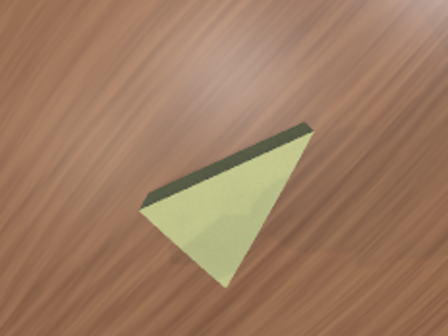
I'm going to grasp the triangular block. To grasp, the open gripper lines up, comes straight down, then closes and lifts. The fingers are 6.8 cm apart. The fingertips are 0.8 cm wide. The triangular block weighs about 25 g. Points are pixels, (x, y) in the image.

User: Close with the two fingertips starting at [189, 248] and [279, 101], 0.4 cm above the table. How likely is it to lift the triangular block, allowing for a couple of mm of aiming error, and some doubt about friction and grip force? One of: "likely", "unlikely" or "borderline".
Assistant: borderline
